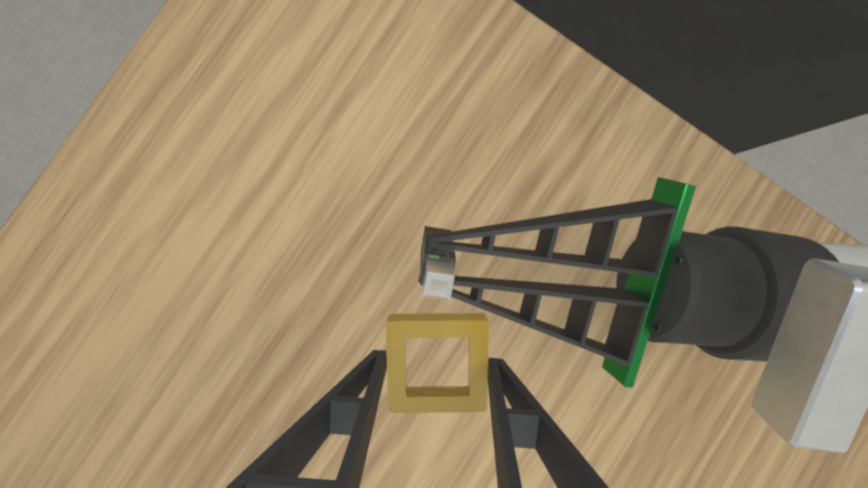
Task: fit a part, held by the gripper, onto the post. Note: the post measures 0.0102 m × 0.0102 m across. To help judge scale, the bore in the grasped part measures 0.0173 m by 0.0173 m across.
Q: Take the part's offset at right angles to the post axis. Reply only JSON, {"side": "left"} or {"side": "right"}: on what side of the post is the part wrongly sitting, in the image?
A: {"side": "left"}

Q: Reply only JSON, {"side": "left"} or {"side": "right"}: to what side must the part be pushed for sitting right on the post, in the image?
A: {"side": "right"}

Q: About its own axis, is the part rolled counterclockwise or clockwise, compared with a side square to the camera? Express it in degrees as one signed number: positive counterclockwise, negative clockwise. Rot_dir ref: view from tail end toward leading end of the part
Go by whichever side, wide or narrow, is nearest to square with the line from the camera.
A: -2

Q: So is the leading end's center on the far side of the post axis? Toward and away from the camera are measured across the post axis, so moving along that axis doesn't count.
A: Yes

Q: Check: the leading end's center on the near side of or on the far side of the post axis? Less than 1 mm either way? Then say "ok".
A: Far side

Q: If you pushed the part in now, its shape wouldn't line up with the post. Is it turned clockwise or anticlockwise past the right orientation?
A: It's turned anticlockwise past it.

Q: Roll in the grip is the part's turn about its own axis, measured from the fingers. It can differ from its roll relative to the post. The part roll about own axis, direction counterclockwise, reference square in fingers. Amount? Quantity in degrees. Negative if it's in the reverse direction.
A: +4

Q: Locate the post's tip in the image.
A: (438, 288)

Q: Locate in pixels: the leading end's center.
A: (437, 358)

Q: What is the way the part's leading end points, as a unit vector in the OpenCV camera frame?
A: [-0.01, -0.25, 0.97]

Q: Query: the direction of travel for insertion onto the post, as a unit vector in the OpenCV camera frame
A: [-0.01, -0.25, 0.97]

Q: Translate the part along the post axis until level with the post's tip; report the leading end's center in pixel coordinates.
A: (434, 297)

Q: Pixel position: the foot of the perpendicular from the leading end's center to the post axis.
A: (442, 346)
